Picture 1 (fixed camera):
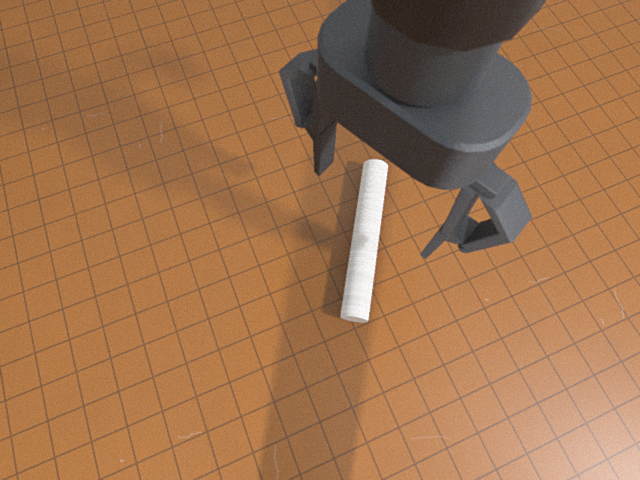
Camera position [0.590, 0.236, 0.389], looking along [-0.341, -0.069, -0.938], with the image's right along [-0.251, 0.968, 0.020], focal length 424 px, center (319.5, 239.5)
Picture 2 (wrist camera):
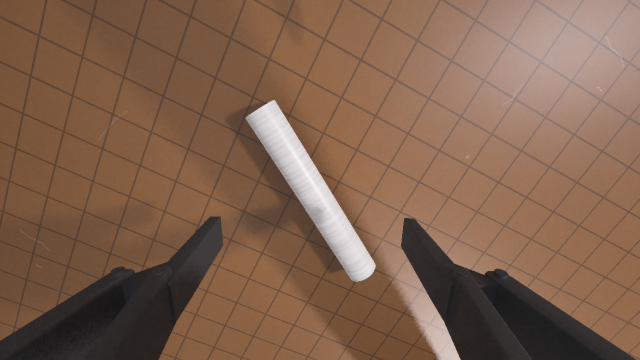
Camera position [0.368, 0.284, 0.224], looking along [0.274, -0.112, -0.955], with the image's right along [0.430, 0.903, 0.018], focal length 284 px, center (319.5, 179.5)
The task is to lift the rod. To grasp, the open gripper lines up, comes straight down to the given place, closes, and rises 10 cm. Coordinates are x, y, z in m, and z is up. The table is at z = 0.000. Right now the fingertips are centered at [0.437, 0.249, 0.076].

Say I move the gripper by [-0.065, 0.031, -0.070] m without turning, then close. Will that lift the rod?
No.

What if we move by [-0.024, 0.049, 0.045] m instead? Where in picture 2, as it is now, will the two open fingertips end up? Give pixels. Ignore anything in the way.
[264, 184] and [533, 188]
